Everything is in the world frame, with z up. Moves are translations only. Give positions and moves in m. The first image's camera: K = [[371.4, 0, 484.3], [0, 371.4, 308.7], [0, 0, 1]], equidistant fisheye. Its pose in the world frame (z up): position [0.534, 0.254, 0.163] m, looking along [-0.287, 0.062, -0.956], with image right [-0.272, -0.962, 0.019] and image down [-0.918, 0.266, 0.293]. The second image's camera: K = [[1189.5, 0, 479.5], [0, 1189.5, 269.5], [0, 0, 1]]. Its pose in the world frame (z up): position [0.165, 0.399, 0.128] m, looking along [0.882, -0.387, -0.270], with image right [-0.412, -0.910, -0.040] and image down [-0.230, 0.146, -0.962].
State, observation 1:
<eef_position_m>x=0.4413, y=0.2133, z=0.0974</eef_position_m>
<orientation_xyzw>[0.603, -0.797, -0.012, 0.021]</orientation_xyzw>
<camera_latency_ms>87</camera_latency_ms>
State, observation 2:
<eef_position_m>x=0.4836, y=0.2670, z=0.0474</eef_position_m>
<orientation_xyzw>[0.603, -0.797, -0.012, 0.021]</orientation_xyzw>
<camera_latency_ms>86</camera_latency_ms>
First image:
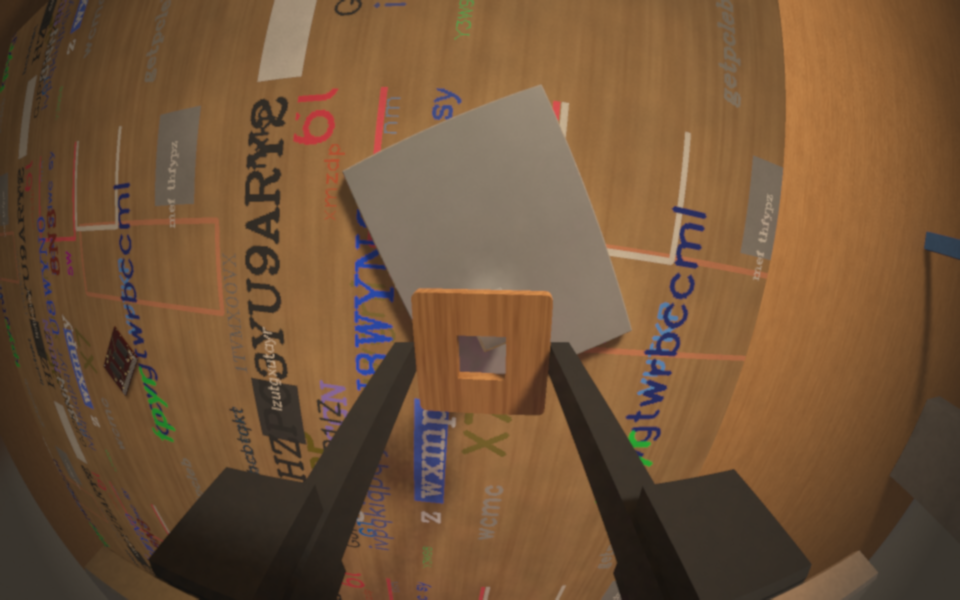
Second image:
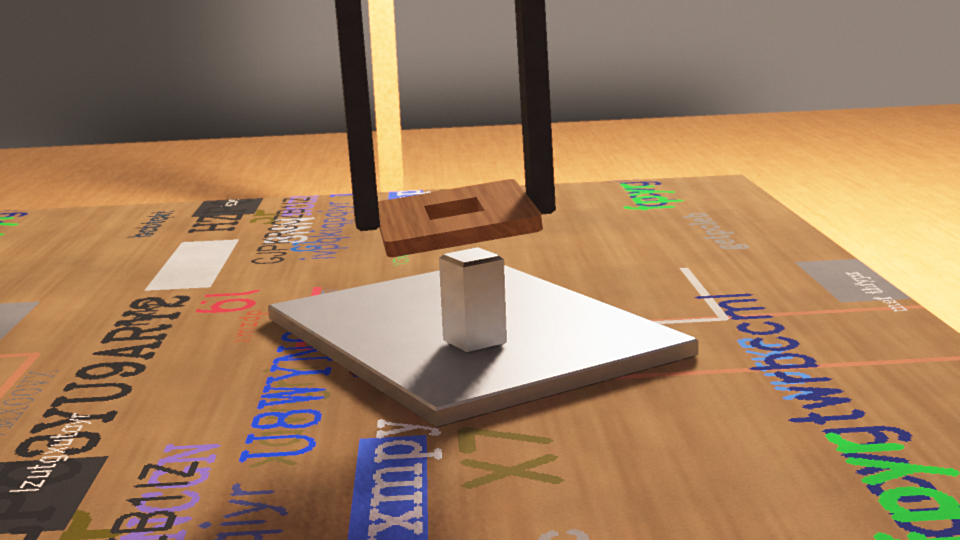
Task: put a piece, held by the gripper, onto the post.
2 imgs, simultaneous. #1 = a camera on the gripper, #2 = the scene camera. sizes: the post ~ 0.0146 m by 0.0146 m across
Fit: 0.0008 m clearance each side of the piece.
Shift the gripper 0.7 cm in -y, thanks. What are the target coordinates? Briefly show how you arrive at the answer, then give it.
Now at x=0.4836, y=0.2670, z=0.0474
Move by x=0.0000, y=-0.0070, z=0.0000
x: 0.4836 + 0.0000 = 0.4836
y: 0.2670 - 0.0070 = 0.2600
z: 0.0474 + 0.0000 = 0.0474
Answer: x=0.4836, y=0.2600, z=0.0474

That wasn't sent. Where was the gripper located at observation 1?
x=0.4413, y=0.2133, z=0.0974

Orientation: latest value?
[0.603, -0.797, -0.012, 0.021]
